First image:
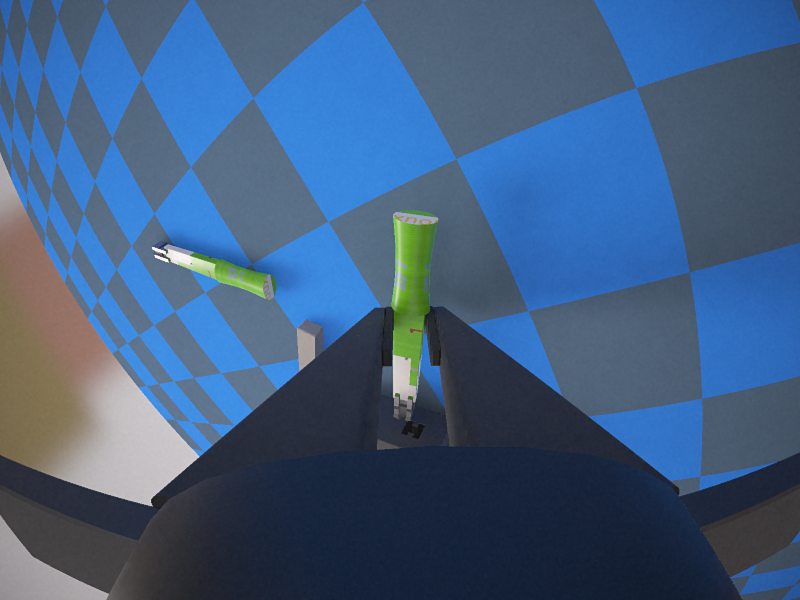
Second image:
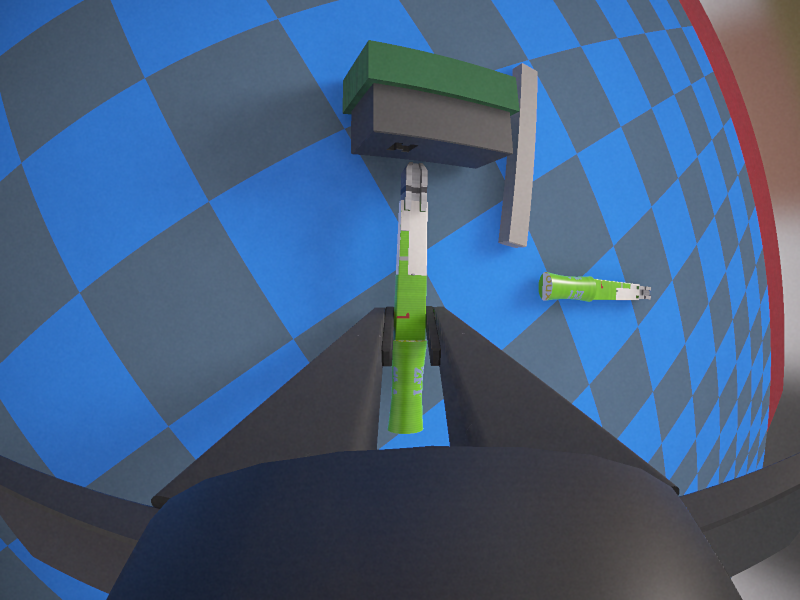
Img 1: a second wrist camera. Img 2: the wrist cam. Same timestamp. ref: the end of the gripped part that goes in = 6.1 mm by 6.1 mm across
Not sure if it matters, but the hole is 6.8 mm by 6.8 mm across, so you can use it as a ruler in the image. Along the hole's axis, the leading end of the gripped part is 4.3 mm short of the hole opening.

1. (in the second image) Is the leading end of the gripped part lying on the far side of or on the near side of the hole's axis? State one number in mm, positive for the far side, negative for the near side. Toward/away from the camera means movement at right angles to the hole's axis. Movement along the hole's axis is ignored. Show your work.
The second image: leading end at (414, 164), hole at (402, 147)
The first image: leading end at (403, 416), hole at (413, 429)
Let g be the gap along the axis, d the offset away from the second image's camera, and s the offset to the right in the second image
s ≈ 3.3 mm
In the second image it looks 5.0 mm out along the axis: 0.95 g + 0.32 d = 5.0
In the first image it looks 4.7 mm out along the axis: 0.57 g + 0.82 d - 0.04 s = 4.7
Solving: g = 4.3 mm, d = 2.9 mm
Answer: 2.9

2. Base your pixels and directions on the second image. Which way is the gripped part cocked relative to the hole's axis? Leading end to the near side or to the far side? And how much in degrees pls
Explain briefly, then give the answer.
If it were straight, the gripped part would be seen about 74° from end-on
It's seen about 72° from end-on
Its tail end leans 74 - 72 = 2° to the near side, so its leading end points to the far side
Answer: 2 degrees to the far side

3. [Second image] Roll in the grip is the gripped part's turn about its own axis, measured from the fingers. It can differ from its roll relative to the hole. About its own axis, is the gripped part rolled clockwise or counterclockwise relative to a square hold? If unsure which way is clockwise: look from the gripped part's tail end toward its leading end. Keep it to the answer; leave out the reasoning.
Clockwise

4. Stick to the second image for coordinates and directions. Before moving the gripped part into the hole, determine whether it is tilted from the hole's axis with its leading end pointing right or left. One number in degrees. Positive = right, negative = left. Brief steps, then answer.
Leading end at (414, 164)
50 mm back along its center line: (408, 338)
If it were straight, that would be at (417, 338)
The difference has a component of 8.1 px left
At about 3.52 px/mm, that's 8.1 / 3.52 = 2.3 mm
Its tail end leans asin(2.3 / 50) = 3° that way, so its leading end points right
Answer: 3

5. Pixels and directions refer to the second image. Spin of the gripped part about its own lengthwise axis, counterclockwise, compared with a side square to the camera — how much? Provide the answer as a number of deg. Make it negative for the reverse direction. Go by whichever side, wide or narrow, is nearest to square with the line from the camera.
-16
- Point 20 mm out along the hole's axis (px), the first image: (413, 394)
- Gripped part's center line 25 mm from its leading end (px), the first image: (406, 369)
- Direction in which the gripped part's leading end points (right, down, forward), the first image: [-0.02, 0.79, 0.62]
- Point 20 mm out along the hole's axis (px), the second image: (403, 216)
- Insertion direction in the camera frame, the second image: [-0.02, -1.00, -0.07]
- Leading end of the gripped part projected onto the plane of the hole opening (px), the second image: (413, 150)
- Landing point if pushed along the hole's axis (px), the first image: (404, 422)
